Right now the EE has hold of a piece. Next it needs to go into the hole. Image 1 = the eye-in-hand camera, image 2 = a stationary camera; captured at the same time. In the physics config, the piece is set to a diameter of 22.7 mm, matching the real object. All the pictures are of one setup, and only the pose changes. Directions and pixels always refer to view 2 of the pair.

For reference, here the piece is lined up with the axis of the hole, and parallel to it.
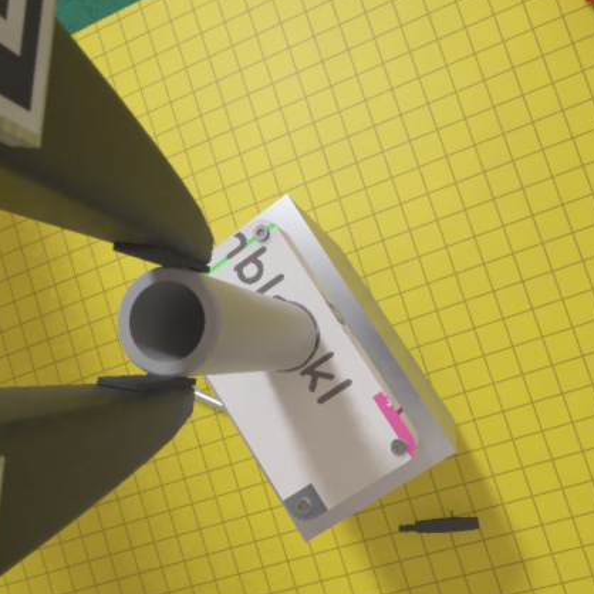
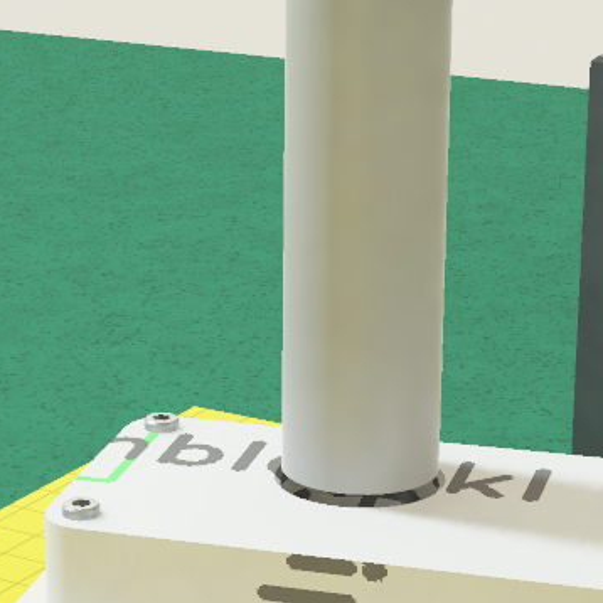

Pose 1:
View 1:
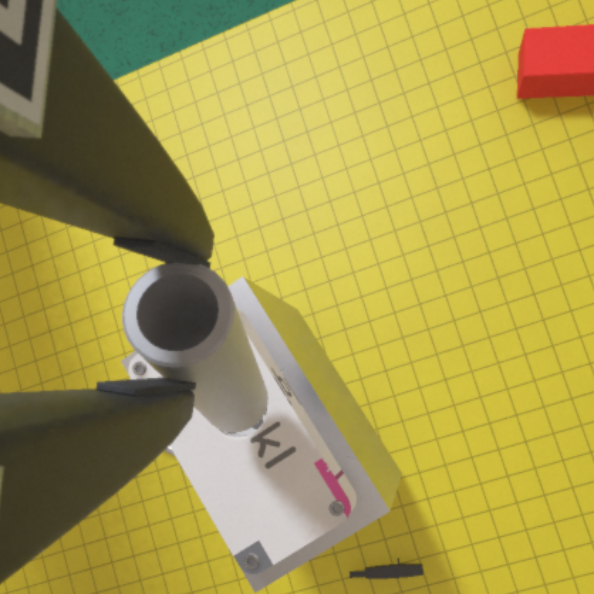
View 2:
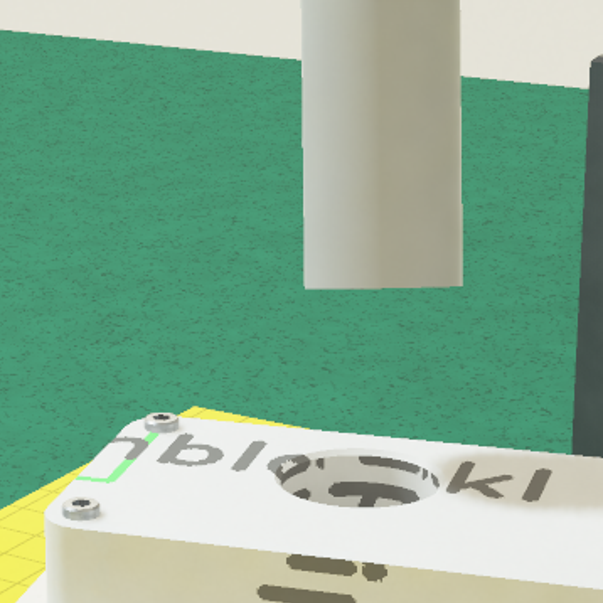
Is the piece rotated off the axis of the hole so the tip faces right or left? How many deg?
right, 1.8°
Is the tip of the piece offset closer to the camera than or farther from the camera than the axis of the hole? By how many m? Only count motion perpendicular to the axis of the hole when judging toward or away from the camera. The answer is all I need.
farther, 0.008 m
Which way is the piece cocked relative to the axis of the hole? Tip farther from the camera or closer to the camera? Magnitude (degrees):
closer, 15.9°
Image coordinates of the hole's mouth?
(359, 477)
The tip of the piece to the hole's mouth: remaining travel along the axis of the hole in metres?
0.027 m

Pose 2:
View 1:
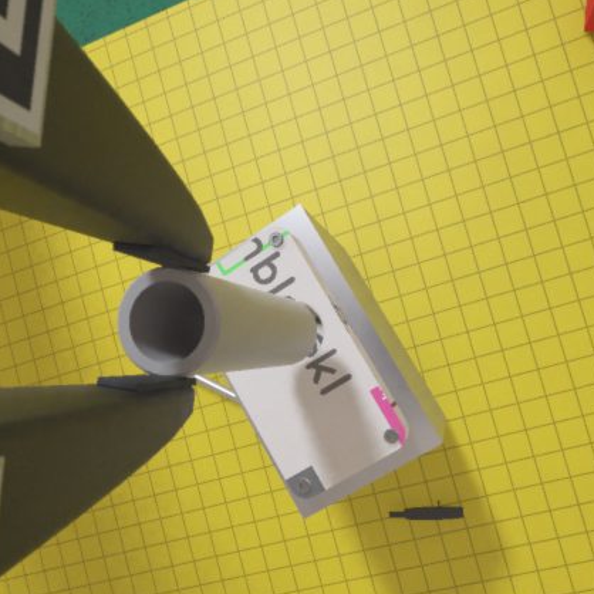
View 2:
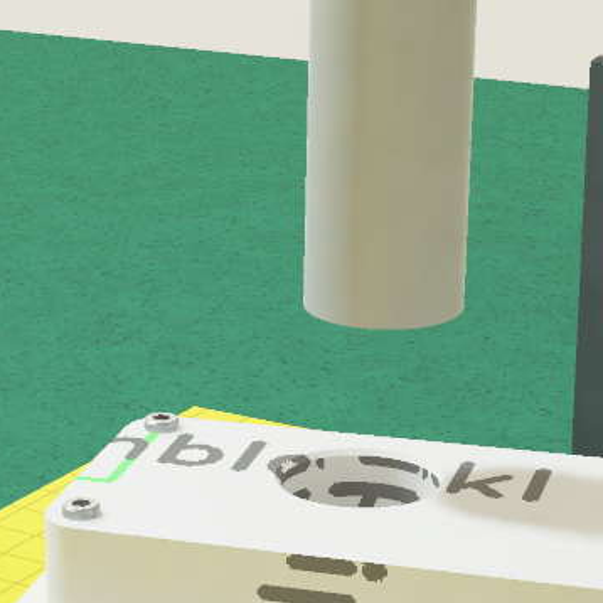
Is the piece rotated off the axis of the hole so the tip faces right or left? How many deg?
left, 0.6°
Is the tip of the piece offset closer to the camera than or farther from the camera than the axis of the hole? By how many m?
farther, 0.002 m
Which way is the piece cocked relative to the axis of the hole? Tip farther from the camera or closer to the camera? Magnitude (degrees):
farther, 0.8°
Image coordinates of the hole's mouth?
(359, 477)
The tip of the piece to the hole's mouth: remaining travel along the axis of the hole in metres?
0.026 m

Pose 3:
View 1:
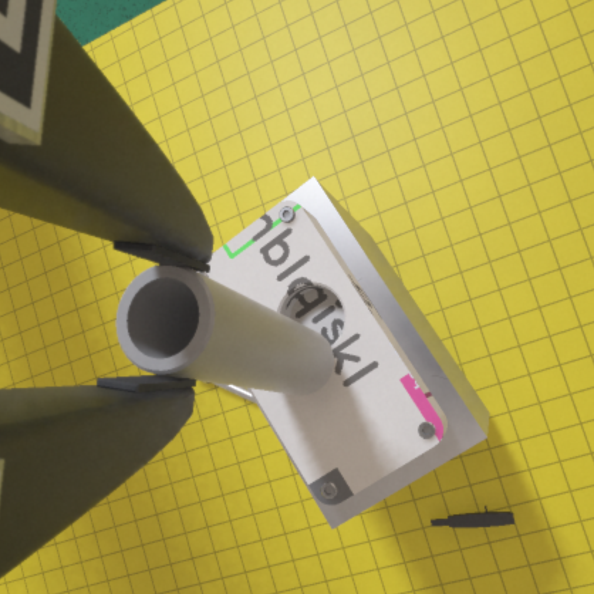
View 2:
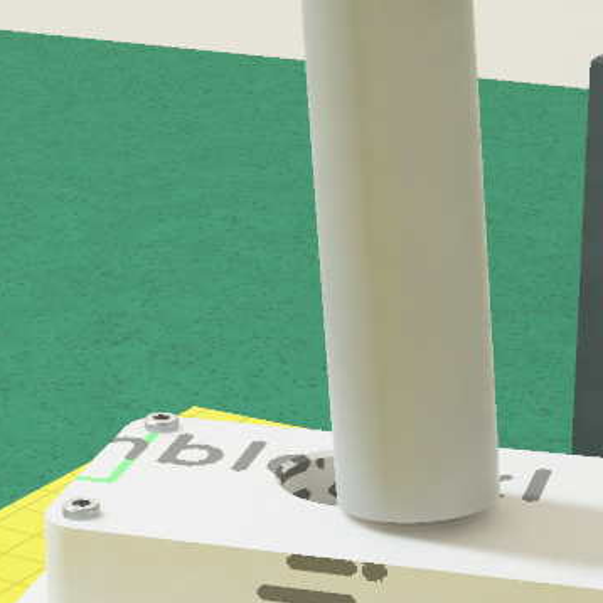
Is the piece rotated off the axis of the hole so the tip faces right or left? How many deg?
right, 4.8°
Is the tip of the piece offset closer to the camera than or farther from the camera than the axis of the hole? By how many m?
closer, 0.012 m
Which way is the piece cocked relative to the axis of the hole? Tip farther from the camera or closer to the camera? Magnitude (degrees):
closer, 3.2°
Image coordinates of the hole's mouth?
(359, 477)
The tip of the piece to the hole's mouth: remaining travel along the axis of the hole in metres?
0.002 m
